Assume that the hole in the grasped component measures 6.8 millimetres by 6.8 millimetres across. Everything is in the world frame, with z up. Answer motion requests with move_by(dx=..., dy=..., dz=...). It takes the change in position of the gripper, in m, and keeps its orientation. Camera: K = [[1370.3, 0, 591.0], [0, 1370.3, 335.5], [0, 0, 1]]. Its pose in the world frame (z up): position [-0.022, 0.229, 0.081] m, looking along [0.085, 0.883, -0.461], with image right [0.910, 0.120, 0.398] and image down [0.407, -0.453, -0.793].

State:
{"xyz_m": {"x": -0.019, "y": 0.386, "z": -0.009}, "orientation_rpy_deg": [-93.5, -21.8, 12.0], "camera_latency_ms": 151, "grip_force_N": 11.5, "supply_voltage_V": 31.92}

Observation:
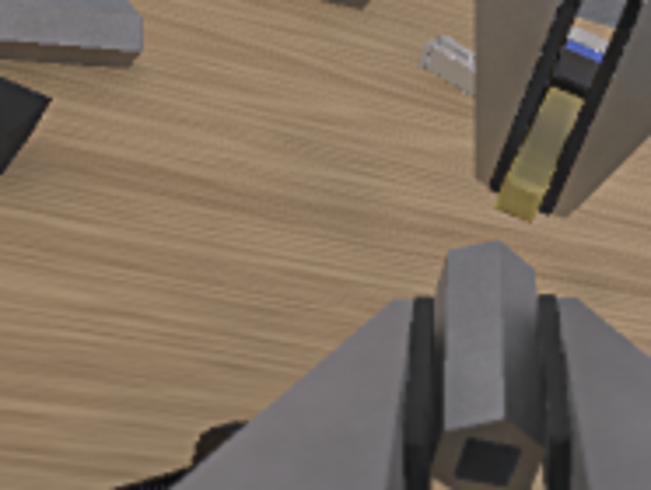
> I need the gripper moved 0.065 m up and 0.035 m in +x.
move_by(dx=0.035, dy=0.000, dz=0.065)

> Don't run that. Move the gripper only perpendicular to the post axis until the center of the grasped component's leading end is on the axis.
move_by(dx=0.000, dy=0.000, dz=0.003)
